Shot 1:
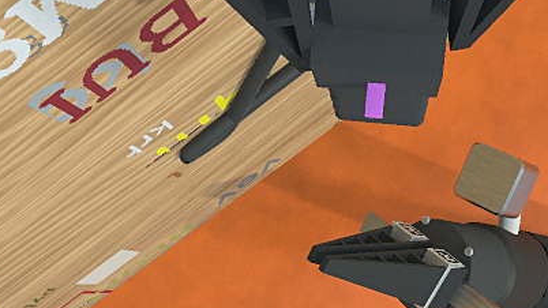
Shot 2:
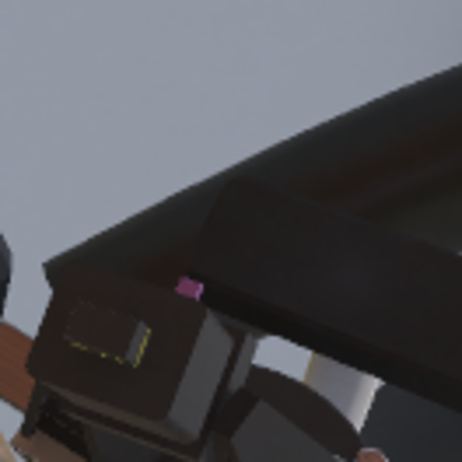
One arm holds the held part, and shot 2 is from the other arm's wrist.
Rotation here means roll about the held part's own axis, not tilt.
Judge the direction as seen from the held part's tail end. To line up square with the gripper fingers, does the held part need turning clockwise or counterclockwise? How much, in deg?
13.1 degrees counterclockwise

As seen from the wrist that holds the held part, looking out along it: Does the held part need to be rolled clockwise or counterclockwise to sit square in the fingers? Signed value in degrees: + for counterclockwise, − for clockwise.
13.1

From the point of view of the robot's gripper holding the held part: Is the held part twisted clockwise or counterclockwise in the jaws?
Clockwise
